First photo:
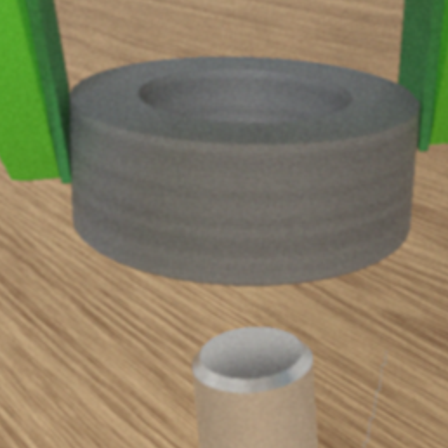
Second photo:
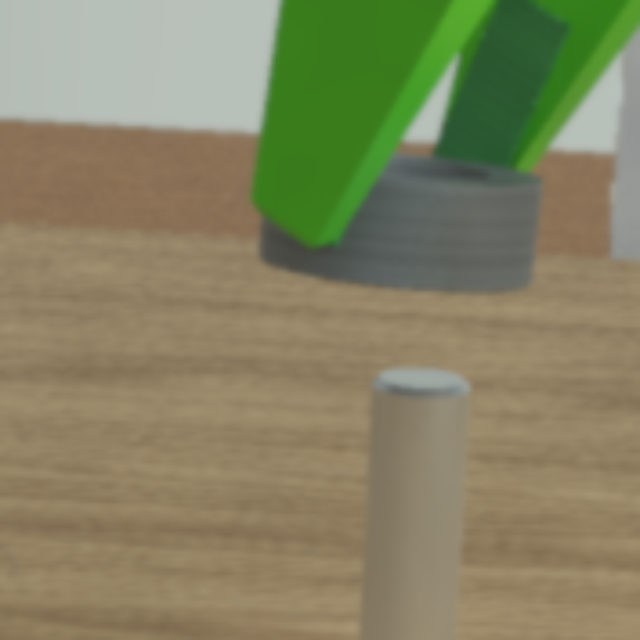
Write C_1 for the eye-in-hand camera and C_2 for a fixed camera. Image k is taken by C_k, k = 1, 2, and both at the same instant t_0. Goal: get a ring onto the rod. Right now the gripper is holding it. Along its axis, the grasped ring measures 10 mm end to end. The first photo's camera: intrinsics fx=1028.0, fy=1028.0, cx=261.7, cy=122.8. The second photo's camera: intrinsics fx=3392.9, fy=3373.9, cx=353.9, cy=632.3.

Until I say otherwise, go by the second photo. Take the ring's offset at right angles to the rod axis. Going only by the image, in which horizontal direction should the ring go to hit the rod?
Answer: Rightward
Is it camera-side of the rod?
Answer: No.
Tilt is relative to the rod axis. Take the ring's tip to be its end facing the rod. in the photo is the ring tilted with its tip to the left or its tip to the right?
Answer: left
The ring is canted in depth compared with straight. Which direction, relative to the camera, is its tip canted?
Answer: Toward the camera
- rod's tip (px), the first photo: (251, 351)
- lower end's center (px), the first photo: (241, 216)
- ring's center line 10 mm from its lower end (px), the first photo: (245, 98)
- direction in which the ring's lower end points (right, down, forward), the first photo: [-0.03, 0.96, 0.27]
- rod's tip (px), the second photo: (421, 377)
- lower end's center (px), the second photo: (395, 270)
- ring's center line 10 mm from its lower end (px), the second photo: (405, 171)
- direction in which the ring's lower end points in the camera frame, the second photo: [-0.09, 0.97, 0.23]
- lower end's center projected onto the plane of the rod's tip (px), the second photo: (390, 371)
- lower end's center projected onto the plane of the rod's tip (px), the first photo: (250, 328)
